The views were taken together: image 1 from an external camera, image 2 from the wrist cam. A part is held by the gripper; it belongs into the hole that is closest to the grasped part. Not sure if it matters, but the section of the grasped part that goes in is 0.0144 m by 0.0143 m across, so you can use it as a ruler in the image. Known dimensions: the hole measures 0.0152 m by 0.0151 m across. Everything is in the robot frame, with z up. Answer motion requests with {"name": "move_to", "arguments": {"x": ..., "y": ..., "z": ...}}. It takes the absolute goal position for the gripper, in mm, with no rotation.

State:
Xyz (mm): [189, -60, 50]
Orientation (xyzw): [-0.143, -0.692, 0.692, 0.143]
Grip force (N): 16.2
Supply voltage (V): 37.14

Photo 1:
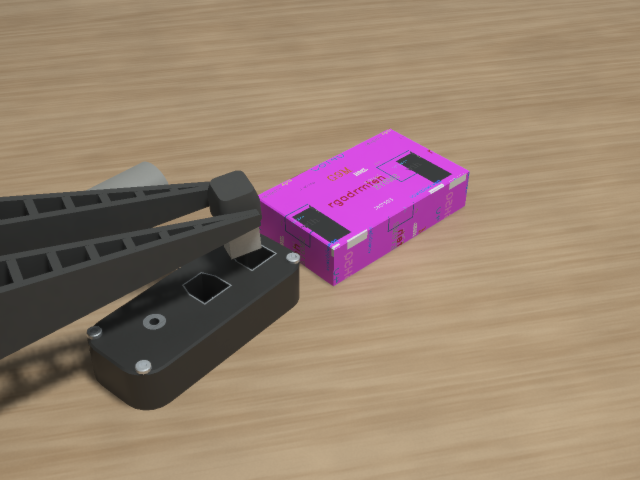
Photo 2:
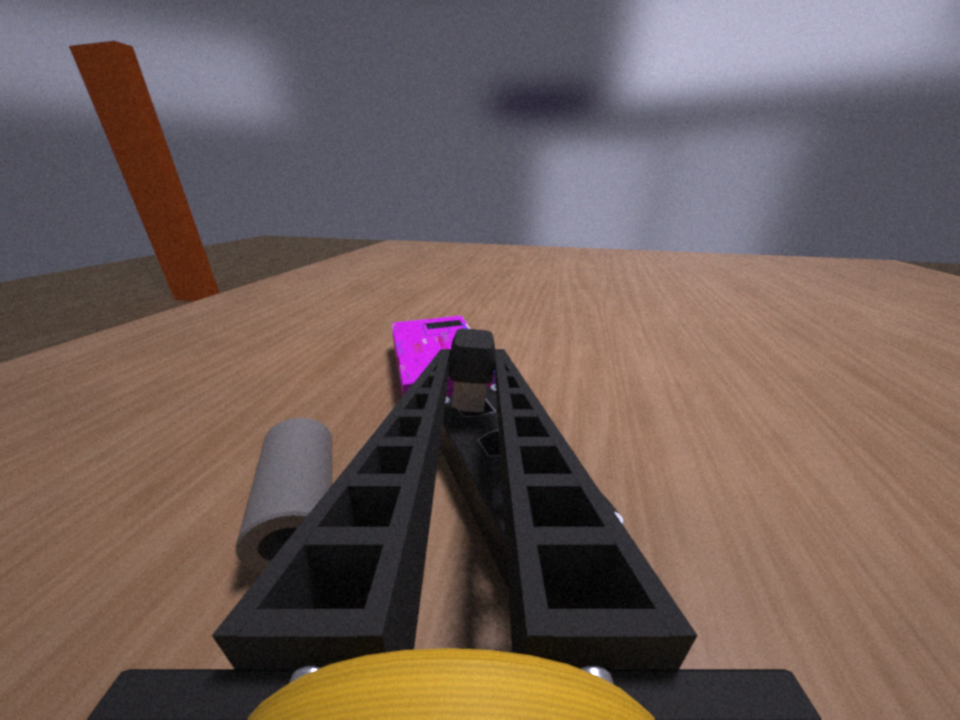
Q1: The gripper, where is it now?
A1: [189, -60, 50]
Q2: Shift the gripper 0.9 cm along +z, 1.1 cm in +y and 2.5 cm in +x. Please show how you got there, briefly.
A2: Now at [189, -60, 50]
Move by [25, 11, 9]
x: 189 + 25 = 214
y: -60 + 11 = -49
z: 50 + 9 = 59
Answer: {"name": "move_to", "arguments": {"x": 214, "y": -49, "z": 59}}
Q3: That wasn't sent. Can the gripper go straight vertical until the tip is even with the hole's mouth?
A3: {"name": "move_to", "arguments": {"x": 189, "y": -60, "z": 44}}
